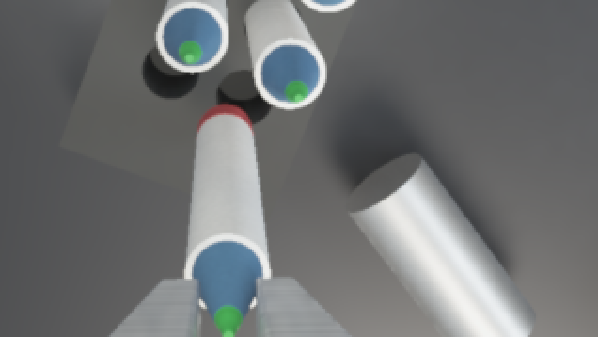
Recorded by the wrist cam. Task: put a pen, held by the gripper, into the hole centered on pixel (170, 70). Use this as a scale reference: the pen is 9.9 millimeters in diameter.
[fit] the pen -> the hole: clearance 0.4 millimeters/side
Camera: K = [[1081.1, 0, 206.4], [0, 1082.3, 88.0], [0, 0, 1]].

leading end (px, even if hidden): (224, 130)
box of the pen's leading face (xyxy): [203, 108, 246, 151]
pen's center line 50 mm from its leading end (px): (226, 217)
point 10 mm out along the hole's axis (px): (168, 81)
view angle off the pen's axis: 14 deg
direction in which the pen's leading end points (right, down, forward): [0.01, -0.20, 0.98]
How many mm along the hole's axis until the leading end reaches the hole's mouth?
Hard to tell when looking along the axis: about 3 to 24 mm. A look from the side would settle it.
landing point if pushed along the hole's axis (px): (224, 122)
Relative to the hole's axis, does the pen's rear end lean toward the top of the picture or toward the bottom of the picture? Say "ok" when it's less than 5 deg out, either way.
ok
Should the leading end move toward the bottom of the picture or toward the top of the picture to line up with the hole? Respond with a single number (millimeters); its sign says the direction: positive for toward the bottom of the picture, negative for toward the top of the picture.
-9.7
